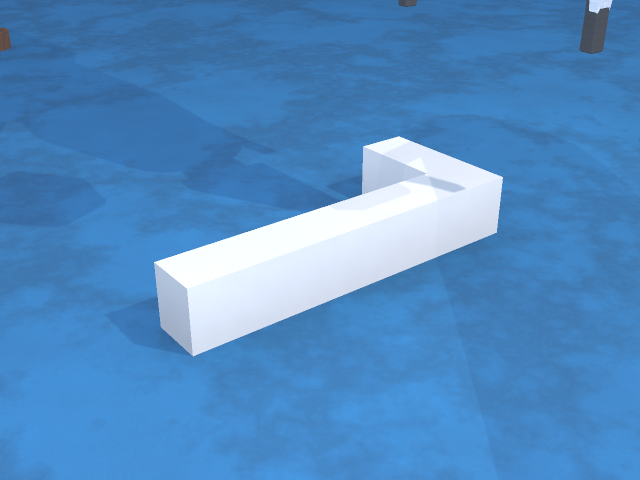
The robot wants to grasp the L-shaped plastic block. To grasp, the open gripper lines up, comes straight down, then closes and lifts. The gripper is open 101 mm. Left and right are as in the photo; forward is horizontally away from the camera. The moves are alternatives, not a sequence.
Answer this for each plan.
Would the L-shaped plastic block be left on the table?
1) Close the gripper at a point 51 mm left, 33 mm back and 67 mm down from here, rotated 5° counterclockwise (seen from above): Yes
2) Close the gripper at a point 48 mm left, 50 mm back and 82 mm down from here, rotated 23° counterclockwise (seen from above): No
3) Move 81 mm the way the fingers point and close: Yes
